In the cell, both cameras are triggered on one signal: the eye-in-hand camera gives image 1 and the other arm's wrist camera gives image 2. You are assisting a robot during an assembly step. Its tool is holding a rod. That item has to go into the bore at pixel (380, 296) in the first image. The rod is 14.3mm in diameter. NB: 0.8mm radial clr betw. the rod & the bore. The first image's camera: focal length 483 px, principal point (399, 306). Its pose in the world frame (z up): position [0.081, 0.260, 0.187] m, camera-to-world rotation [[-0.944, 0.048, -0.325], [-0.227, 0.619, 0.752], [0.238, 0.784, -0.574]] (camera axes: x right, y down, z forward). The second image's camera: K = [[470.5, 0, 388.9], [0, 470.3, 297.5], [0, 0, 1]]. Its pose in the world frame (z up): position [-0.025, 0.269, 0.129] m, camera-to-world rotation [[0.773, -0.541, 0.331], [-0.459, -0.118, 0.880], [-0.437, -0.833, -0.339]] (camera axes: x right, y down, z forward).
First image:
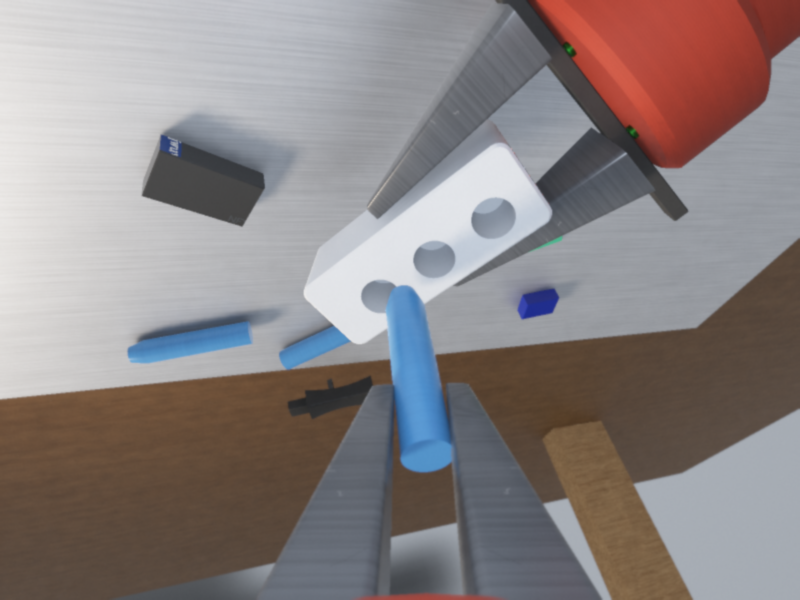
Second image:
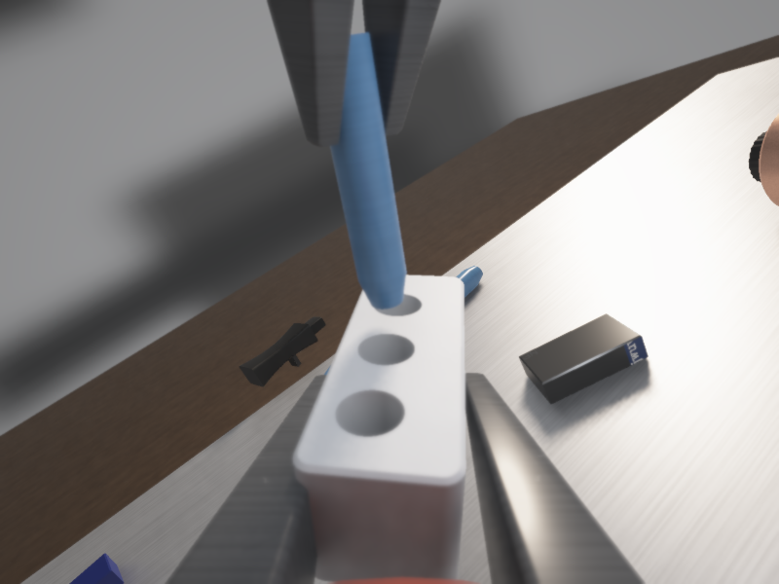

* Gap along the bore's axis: 6.2 mm
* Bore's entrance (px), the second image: (397, 304)
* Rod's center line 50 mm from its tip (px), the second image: (355, 126)
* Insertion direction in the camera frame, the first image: [0.02, -0.55, 0.84]
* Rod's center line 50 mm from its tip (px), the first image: (418, 398)
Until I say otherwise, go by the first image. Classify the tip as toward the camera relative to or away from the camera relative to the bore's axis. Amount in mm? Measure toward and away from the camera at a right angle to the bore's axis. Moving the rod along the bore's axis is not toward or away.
Toward, 5.1 mm
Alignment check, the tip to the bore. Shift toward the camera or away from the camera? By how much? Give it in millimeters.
Away, 5.1 mm
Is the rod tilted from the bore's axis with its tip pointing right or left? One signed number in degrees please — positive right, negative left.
-6
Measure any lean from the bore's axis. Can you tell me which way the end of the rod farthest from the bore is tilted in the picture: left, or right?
Right
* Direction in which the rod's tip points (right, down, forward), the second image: [0.16, 0.88, 0.45]
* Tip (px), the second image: (386, 301)
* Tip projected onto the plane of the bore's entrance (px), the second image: (387, 319)
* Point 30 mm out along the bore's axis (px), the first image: (376, 344)
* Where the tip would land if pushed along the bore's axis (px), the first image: (403, 287)
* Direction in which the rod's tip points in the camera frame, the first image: [-0.09, -0.62, 0.78]
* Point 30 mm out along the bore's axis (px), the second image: (396, 214)
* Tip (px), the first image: (403, 295)
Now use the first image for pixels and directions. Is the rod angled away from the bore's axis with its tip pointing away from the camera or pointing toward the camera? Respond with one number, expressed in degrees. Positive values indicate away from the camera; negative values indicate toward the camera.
-5
